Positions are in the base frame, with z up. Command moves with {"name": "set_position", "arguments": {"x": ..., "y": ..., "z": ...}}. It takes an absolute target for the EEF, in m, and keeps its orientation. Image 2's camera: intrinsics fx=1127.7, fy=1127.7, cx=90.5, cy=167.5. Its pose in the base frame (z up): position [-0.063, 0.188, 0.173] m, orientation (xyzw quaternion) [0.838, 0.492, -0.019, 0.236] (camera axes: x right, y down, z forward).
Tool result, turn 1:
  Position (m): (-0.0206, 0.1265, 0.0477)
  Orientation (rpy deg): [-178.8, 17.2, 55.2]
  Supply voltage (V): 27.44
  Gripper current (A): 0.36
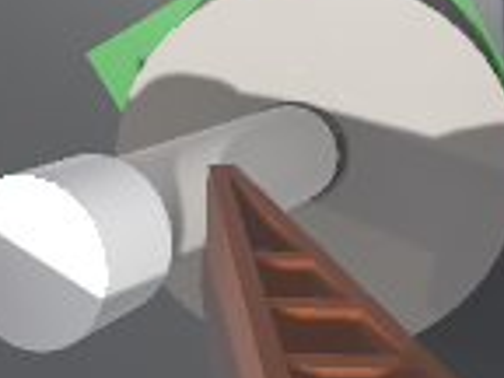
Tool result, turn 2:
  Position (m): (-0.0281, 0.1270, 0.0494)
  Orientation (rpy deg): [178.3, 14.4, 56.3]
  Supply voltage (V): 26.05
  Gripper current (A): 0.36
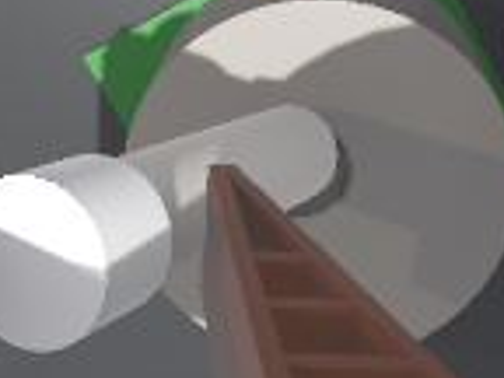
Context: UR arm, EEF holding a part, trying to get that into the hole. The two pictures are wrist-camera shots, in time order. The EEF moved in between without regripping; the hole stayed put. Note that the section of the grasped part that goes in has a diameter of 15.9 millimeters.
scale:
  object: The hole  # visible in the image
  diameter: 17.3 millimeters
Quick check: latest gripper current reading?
0.36 A

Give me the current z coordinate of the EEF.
0.0494

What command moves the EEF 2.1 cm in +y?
{"name": "set_position", "arguments": {"x": -0.0281, "y": 0.1480, "z": 0.0494}}
